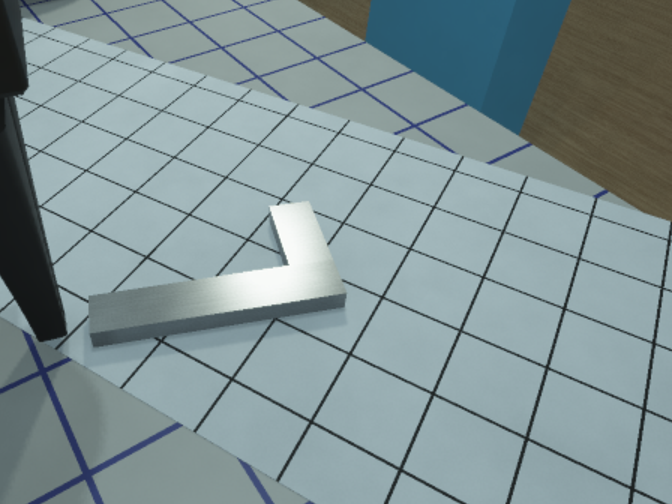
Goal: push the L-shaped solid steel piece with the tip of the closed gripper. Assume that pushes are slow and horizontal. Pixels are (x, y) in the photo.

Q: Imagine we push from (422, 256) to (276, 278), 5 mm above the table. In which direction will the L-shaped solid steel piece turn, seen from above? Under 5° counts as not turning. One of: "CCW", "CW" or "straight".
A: straight
